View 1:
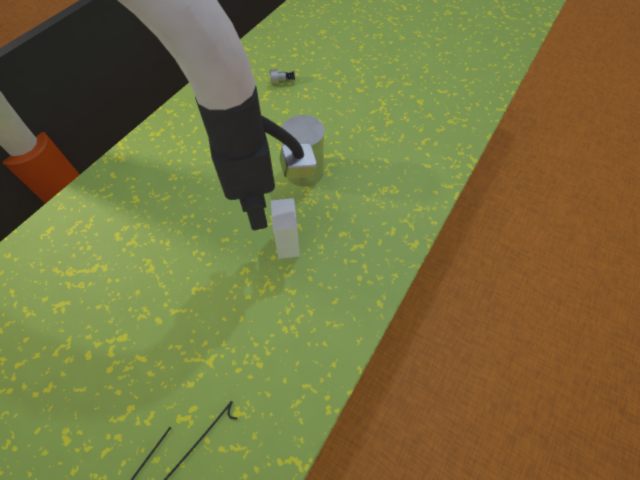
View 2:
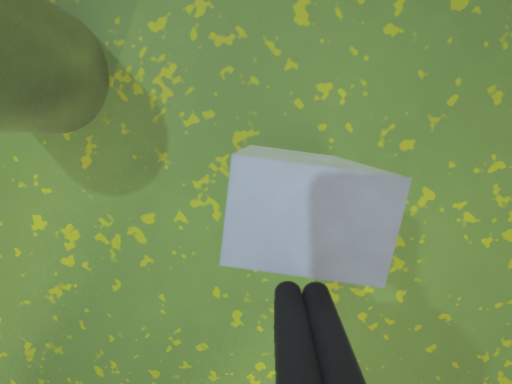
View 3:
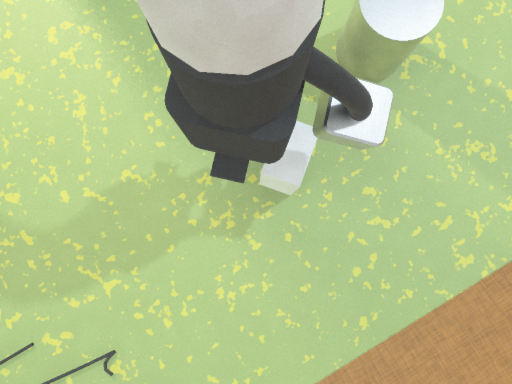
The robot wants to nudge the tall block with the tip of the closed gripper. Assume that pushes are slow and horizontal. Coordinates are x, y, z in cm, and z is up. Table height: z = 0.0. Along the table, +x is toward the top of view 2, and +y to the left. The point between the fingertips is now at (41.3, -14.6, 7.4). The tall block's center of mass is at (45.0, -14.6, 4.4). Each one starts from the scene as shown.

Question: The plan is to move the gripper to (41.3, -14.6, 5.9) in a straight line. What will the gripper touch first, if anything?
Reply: Nothing

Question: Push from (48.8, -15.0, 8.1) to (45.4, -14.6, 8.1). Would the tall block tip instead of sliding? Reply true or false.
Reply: true

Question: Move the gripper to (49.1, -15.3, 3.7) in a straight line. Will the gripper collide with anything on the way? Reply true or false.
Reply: true

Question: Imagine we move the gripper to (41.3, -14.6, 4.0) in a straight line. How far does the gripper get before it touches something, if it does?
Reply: All the way
